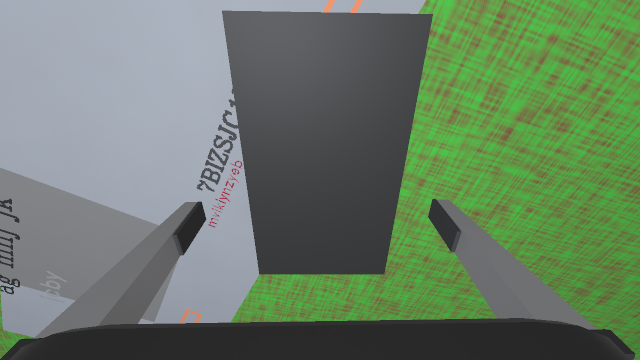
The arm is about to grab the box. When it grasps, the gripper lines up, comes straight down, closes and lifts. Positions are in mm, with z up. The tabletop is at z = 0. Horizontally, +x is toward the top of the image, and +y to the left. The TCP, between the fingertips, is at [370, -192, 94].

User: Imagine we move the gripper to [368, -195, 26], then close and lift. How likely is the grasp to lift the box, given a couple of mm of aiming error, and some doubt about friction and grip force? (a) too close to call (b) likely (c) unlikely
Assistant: b

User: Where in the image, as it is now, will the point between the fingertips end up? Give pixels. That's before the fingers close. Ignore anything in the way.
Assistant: [321, 156]

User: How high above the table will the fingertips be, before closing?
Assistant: 26 mm
